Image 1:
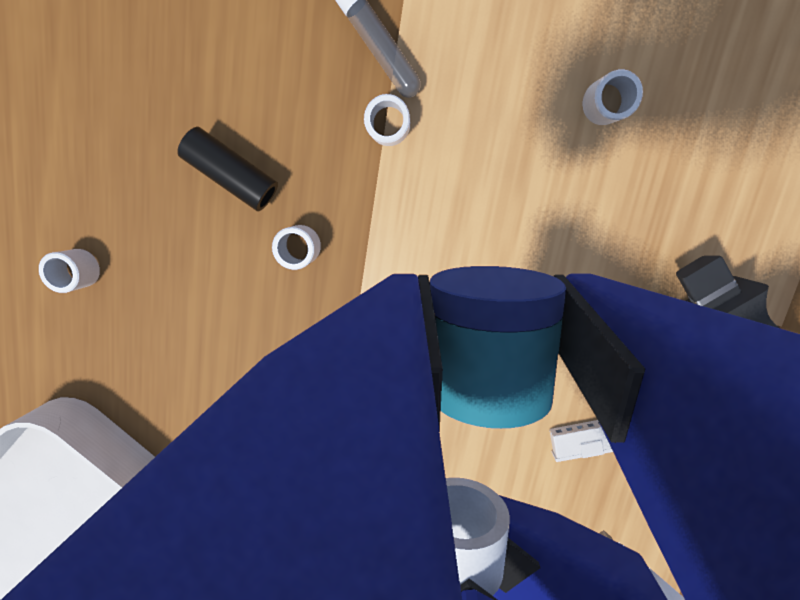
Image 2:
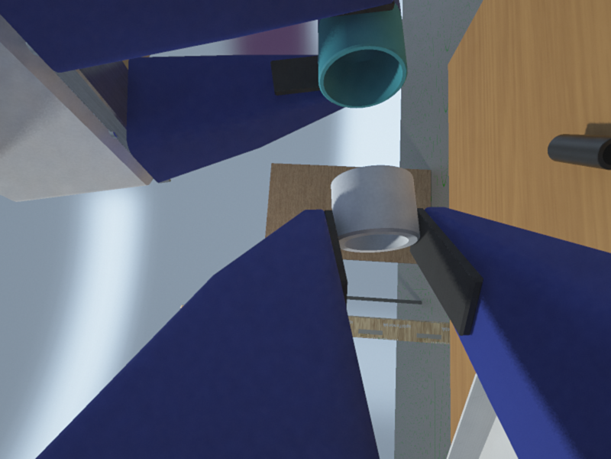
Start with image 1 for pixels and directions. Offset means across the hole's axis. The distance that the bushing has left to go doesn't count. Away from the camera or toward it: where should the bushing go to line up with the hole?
Toward it
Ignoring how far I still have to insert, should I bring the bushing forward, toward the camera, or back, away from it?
I should bring it forward.
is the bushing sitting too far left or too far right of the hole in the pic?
too far left
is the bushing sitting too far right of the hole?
no
